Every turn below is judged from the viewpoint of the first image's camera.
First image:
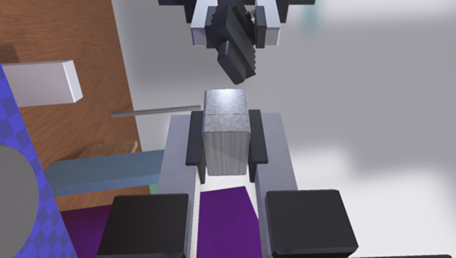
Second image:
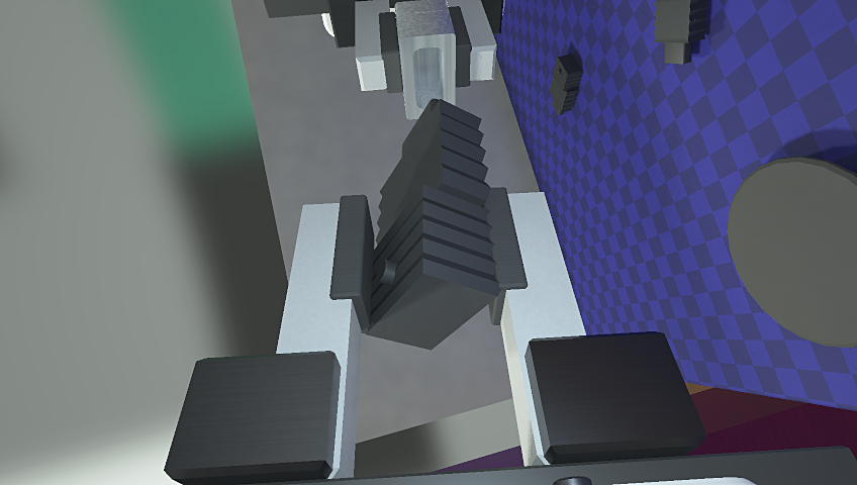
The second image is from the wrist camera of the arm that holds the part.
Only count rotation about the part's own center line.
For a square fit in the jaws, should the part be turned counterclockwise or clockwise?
Clockwise

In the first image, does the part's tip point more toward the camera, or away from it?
Toward

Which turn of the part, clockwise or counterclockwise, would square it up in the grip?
Clockwise
